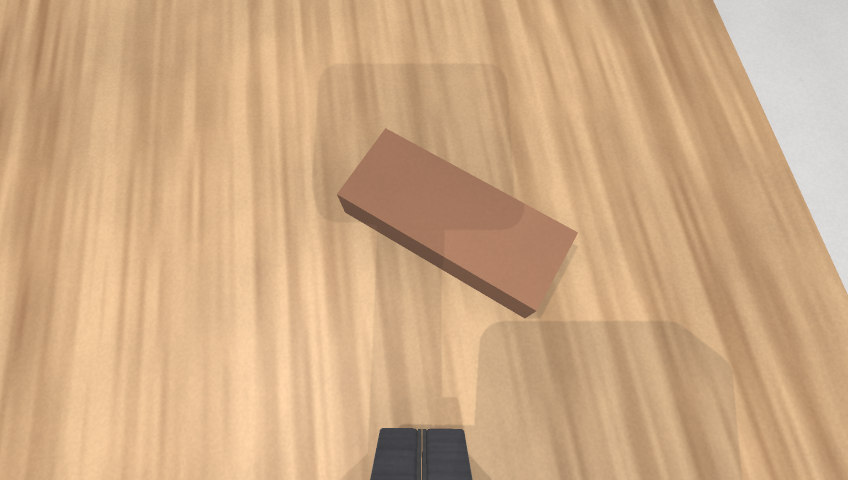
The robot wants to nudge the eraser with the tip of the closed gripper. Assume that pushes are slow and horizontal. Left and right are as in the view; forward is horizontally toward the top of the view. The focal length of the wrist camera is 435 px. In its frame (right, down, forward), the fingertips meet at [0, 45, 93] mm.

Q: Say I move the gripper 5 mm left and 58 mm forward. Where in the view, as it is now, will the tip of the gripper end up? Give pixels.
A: [403, 202]

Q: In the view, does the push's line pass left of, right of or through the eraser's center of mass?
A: Left of it

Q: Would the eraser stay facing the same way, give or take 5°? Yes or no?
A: No

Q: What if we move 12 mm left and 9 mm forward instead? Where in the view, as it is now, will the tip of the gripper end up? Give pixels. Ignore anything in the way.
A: [369, 405]

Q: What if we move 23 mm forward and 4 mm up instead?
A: [421, 336]
